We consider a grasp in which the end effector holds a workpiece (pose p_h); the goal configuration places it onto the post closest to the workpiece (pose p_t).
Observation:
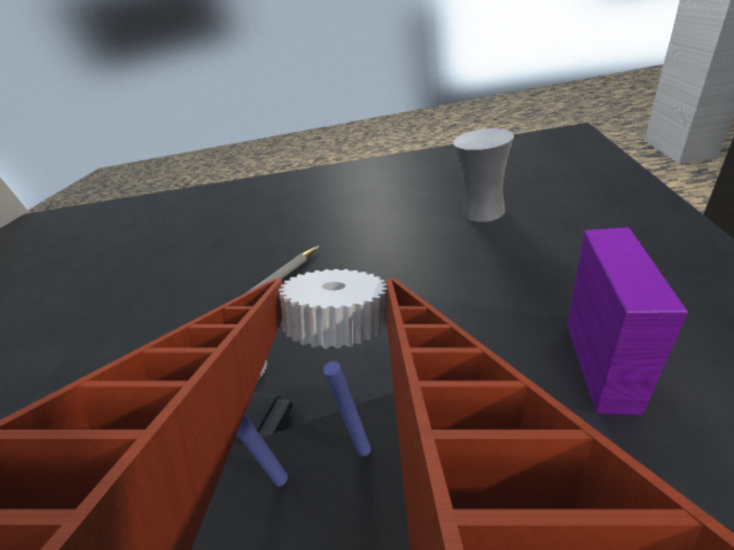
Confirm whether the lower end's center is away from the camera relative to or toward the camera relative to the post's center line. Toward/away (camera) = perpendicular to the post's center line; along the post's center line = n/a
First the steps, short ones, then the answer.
Lower end at (334, 321), post at (331, 368)
Gap along the axis ≈ 18.3 mm
Pushed straight on, it lands at (347, 357)
Its miss has a component of 4.4 px away from the camera
Scale that way ≈ 2.08 px/mm
Offset = 4.4 / 2.08 = 2.1 mm
Answer: away
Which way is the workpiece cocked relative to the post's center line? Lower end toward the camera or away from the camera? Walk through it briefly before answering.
Lower end at (334, 321)
10 mm back along its center line: (334, 294)
If it were straight, that would be at (327, 299)
The difference has a component of 4.3 px away from the camera
At about 1.9 px/mm, that's 4.3 / 1.9 = 2.3 mm
Its upper end leans asin(2.3 / 10) = 13° that way, so its lower end points toward the camera
Answer: toward
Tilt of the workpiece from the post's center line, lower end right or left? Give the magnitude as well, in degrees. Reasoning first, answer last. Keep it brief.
Lower end at (334, 321)
10 mm back along its center line: (334, 294)
If it were straight, that would be at (327, 299)
The difference has a component of 8.6 px right
At about 3.1 px/mm, that's 8.6 / 3.1 = 2.8 mm
Its upper end leans asin(2.8 / 10) = 16° that way, so its lower end points left
Answer: left, 16 degrees
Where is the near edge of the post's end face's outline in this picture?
(333, 374)
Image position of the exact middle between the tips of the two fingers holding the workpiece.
(334, 296)
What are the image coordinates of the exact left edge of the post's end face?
(323, 371)
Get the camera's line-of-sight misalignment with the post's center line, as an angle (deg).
42 degrees
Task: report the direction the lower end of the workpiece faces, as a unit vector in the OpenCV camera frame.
[0.00, 0.94, 0.33]
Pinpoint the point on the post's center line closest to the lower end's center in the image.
(317, 333)
